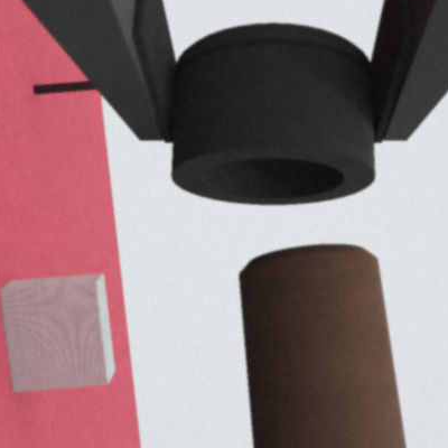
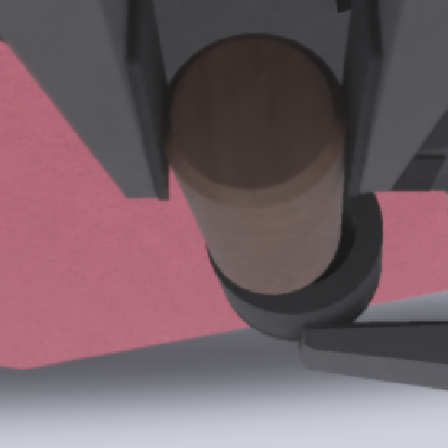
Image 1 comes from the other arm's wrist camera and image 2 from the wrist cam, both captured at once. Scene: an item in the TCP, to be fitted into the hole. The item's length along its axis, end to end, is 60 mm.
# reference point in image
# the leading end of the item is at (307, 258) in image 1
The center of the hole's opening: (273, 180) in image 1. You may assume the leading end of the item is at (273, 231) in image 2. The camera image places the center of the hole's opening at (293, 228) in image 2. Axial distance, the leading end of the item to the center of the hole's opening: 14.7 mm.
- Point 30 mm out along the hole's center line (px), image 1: (273, 338)
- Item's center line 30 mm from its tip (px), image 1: (326, 422)
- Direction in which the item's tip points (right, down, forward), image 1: [-0.10, -0.94, 0.32]
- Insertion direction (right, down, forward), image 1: [0.00, -0.96, 0.29]
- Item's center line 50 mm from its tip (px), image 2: (256, 139)
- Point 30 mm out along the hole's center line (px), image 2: (281, 169)
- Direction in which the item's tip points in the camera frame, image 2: [0.06, 0.27, 0.96]
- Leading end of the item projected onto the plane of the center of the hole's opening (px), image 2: (279, 256)
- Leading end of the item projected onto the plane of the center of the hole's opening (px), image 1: (306, 184)
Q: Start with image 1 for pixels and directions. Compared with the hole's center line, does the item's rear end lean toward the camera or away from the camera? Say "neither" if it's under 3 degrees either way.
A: neither
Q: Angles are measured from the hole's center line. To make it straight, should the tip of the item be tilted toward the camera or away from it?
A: The tip should be tilted 2° toward the camera.
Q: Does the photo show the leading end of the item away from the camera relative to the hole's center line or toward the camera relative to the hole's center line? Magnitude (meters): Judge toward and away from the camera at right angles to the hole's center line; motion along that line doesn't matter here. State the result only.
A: Away, 0.0033 m
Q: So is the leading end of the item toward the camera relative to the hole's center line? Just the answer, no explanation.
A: No
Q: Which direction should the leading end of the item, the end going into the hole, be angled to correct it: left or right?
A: right
